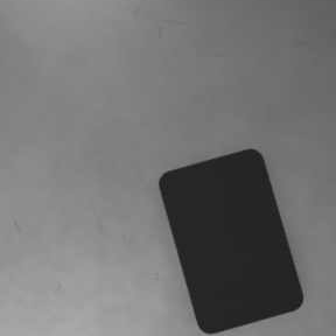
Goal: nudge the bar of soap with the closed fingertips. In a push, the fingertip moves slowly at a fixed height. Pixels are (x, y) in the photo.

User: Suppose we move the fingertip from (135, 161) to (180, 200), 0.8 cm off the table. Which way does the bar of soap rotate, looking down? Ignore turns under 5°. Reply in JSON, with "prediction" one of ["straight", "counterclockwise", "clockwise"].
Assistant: {"prediction": "straight"}
